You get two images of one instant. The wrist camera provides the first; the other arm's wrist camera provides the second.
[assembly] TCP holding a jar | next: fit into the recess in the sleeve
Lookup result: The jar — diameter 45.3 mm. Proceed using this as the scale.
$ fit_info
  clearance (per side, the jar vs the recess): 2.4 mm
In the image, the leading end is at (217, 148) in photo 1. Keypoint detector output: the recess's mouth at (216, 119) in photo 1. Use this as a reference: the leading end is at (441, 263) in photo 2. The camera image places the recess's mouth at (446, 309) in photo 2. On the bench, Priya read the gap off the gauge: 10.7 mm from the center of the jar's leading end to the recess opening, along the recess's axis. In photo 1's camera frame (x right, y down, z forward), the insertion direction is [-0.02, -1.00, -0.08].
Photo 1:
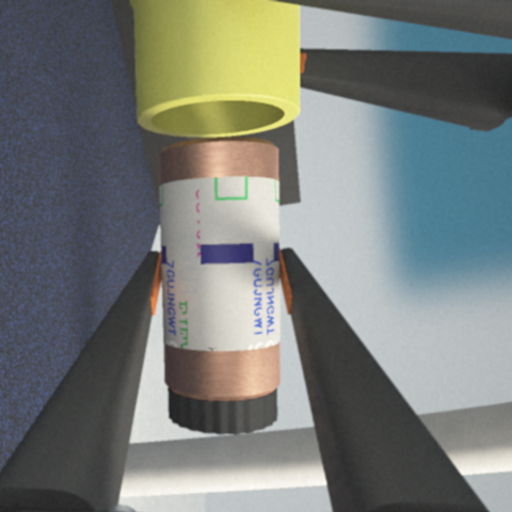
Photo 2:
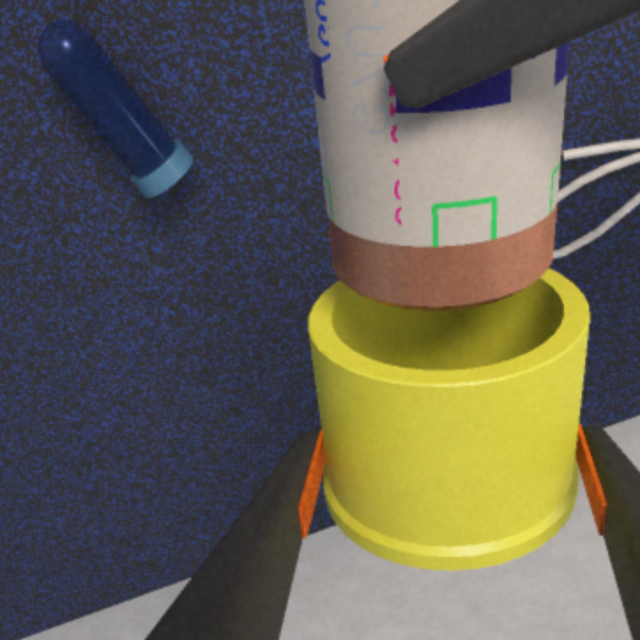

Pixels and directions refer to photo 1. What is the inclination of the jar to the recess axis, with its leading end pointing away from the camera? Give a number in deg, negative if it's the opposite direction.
0
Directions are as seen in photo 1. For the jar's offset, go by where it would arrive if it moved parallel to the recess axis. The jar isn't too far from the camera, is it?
Yes, it is.
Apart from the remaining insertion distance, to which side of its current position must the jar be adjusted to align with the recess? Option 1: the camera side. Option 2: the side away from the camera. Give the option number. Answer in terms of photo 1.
1
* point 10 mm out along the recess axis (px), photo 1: (217, 146)
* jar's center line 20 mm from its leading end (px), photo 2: (439, 166)
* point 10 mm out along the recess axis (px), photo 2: (445, 266)
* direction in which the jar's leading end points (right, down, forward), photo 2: [0.08, 0.77, 0.63]
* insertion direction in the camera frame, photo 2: [0.08, 0.77, 0.63]
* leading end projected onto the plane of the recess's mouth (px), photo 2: (442, 309)
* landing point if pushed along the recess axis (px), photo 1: (217, 120)
